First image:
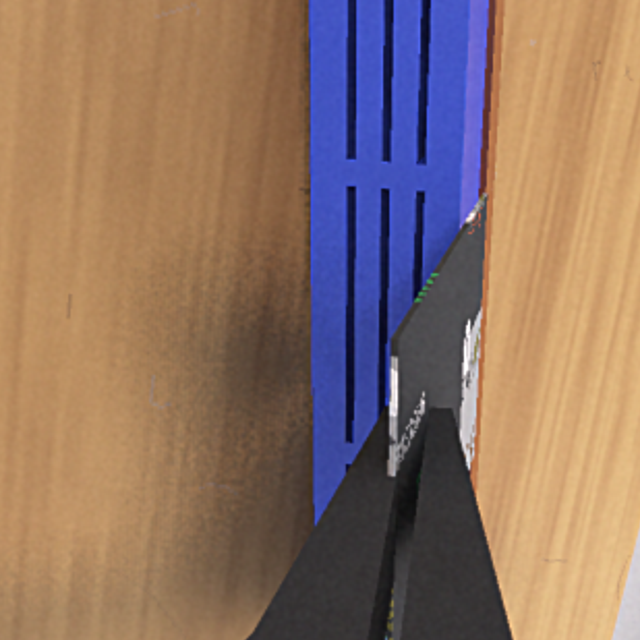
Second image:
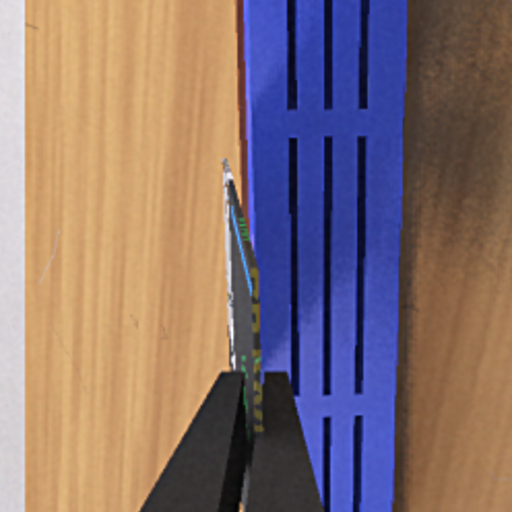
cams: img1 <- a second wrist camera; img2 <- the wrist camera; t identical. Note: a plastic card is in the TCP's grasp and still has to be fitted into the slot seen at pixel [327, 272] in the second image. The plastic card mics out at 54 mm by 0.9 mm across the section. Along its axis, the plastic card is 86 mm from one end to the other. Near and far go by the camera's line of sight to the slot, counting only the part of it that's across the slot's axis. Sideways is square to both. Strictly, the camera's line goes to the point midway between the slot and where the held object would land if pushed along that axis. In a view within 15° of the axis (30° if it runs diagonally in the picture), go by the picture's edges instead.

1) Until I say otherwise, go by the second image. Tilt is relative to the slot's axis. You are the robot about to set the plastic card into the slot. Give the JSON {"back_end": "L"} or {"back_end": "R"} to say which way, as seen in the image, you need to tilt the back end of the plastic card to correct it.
{"back_end": "L"}
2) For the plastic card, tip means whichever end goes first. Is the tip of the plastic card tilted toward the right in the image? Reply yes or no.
no
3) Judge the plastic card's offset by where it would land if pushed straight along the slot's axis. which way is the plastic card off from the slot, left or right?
left
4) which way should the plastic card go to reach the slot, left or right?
right
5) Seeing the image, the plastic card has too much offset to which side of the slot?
The left
